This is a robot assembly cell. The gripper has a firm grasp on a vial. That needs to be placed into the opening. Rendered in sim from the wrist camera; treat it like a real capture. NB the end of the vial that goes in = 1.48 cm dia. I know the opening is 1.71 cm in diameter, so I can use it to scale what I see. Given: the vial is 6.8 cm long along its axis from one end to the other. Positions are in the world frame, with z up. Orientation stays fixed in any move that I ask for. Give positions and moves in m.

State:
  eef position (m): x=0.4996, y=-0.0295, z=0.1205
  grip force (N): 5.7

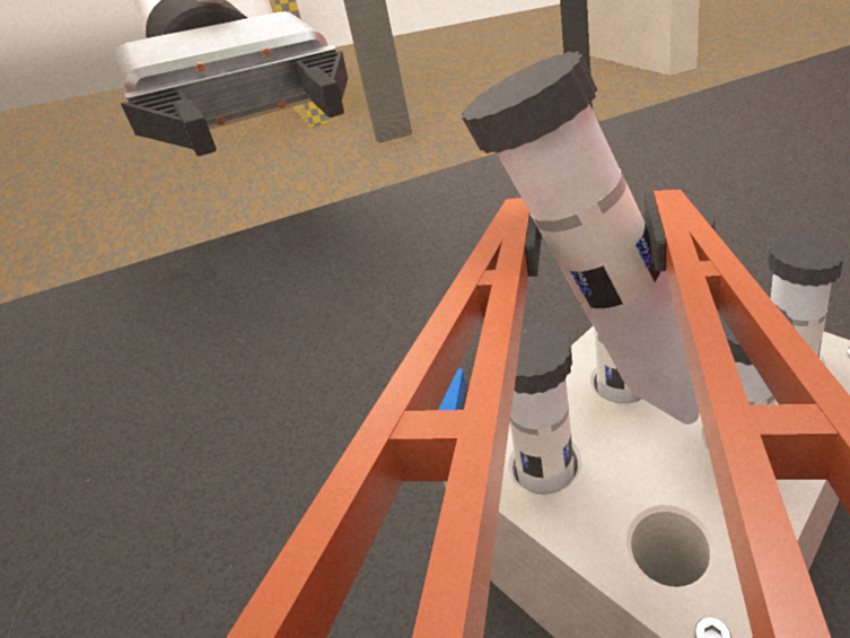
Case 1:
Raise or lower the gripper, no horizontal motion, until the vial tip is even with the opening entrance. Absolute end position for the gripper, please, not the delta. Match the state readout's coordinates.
x=0.4996, y=-0.0295, z=0.0784

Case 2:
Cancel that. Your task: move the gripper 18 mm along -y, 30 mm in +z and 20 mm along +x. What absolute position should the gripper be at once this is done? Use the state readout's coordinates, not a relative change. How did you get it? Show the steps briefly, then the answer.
Now at x=0.4996, y=-0.0295, z=0.1205
Move by x=0.0200, y=-0.0180, z=0.0300
x: 0.4996 + 0.0200 = 0.5196
y: -0.0295 - 0.0180 = -0.0475
z: 0.1205 + 0.0300 = 0.1505
Answer: x=0.5196, y=-0.0475, z=0.1505

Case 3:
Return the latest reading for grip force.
5.7 N
